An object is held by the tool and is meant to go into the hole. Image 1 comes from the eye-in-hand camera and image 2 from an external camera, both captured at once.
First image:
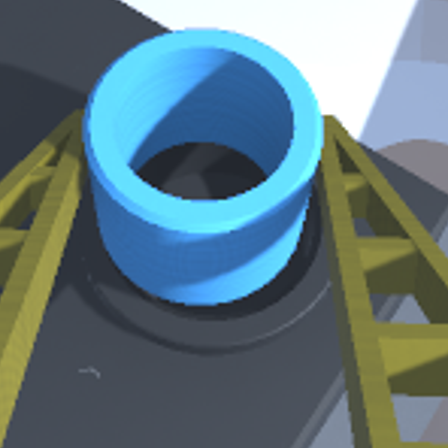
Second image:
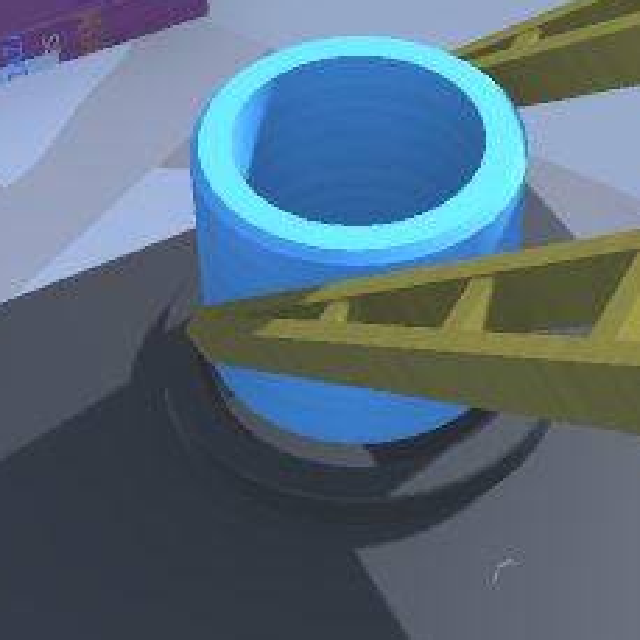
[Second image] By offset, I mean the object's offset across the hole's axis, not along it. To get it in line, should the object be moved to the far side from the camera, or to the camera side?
To the far side from the camera, 2.4 mm.
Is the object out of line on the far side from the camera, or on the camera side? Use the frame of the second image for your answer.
On the camera side, 2.4 mm.
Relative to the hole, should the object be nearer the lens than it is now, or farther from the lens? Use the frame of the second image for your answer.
Farther
